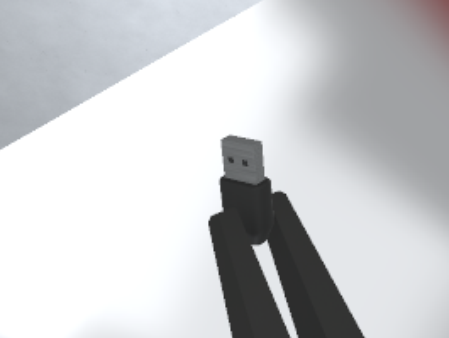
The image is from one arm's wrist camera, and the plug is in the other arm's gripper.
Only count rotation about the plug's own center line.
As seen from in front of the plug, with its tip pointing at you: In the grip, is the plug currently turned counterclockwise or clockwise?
Counterclockwise
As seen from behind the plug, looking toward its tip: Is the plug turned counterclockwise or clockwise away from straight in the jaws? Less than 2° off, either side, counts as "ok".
Clockwise
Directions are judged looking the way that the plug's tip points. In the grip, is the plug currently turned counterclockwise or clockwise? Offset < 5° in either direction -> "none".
Clockwise
